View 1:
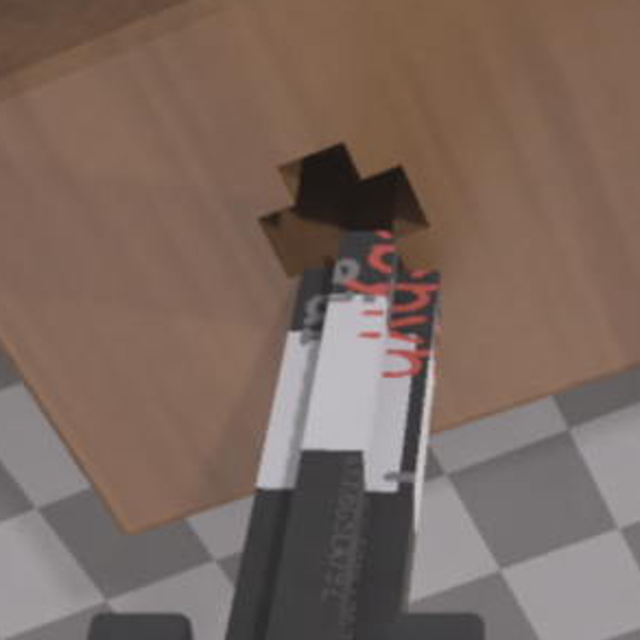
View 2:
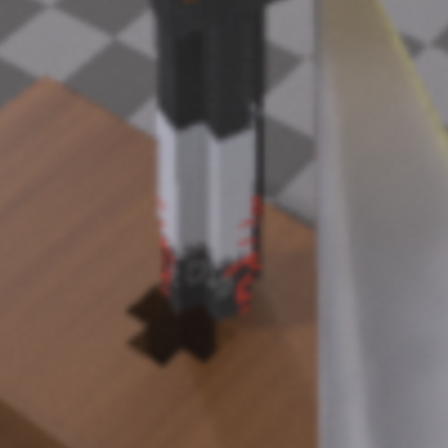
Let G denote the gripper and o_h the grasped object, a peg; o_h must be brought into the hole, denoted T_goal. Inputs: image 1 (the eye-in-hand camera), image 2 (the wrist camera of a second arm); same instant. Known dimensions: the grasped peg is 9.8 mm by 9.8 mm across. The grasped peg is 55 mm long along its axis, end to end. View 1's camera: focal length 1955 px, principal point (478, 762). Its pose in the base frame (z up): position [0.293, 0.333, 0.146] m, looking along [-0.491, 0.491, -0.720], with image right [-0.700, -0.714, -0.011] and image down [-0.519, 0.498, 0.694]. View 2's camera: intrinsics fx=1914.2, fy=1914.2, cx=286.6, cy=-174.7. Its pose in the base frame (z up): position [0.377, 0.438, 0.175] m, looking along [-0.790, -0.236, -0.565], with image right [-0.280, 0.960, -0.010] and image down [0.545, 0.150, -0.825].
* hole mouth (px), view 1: (343, 222)
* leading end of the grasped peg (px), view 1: (372, 293)
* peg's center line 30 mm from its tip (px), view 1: (330, 555)
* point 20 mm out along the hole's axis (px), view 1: (324, 379)
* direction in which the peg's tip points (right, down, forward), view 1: [0.05, -0.70, 0.71]
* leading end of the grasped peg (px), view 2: (212, 283)
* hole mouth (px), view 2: (180, 322)
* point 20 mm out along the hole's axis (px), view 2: (172, 183)
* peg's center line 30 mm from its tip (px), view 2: (211, 72)
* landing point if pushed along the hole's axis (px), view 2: (212, 292)
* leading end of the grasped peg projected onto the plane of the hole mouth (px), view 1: (373, 282)
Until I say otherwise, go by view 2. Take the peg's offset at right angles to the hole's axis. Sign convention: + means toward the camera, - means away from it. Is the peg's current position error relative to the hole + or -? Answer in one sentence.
The error is -.
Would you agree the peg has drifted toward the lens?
No
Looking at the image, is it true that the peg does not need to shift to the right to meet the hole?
Yes
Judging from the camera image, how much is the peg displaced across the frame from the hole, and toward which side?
3 mm toward the right
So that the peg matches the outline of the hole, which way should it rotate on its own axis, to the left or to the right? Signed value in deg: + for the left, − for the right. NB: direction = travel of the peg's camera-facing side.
-22.0
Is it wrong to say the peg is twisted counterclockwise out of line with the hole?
Yes
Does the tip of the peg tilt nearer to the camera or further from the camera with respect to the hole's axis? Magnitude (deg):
further, 1.5 deg
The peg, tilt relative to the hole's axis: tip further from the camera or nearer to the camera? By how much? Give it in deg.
further, 1.5 deg
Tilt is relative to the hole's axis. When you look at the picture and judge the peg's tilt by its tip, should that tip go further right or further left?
The tip should go further right.
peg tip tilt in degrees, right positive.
-1.6
